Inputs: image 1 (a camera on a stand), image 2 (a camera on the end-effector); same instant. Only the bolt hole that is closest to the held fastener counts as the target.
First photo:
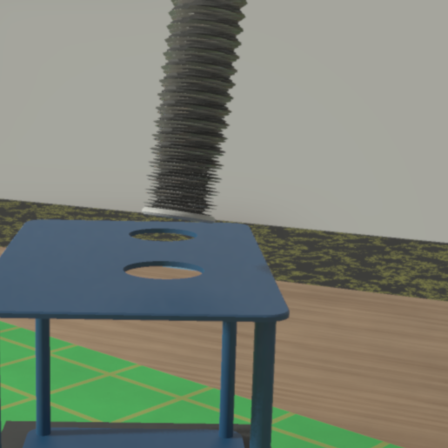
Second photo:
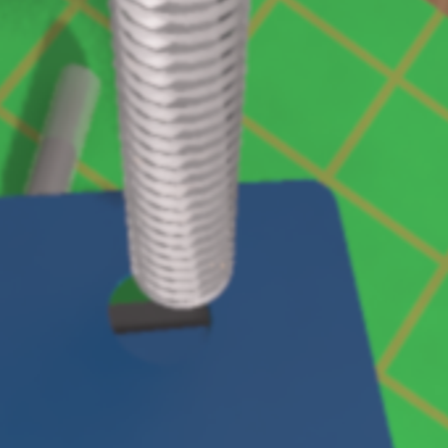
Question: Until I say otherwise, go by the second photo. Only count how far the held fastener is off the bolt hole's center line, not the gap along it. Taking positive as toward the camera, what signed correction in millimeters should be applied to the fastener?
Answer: +4 mm
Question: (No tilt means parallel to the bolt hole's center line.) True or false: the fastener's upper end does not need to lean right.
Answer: false
